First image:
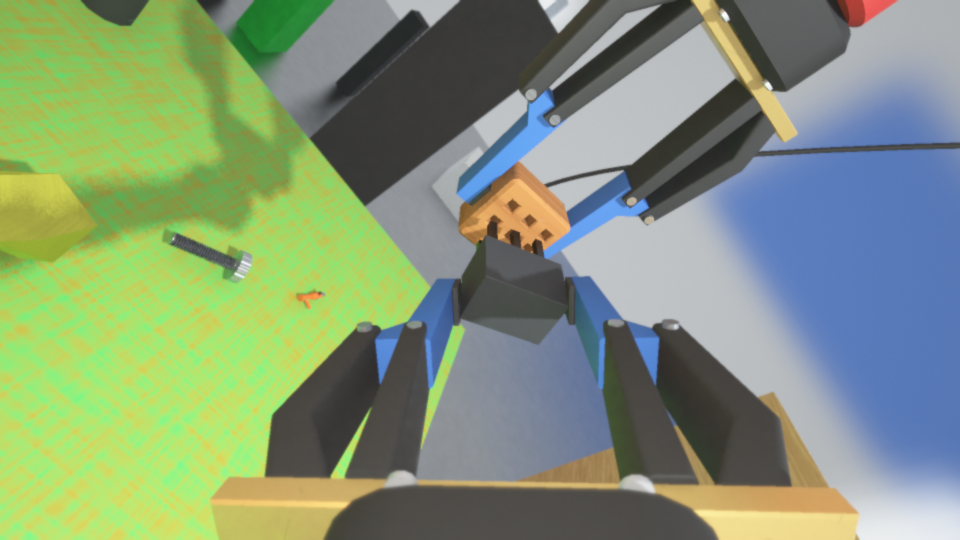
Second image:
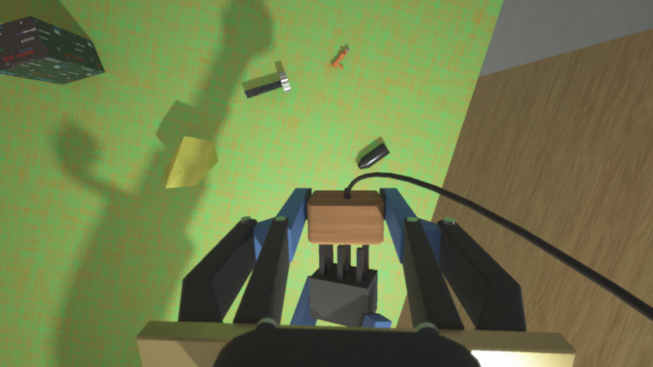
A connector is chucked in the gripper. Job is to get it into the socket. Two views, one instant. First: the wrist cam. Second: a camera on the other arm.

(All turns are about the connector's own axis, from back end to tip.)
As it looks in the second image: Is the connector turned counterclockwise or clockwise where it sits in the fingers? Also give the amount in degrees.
29 degrees counterclockwise

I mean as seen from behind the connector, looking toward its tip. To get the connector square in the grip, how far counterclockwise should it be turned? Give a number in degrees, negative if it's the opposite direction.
+29

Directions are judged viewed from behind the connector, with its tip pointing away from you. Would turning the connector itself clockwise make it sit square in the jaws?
No

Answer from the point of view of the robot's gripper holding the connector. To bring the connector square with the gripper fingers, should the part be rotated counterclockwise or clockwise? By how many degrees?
29 degrees counterclockwise
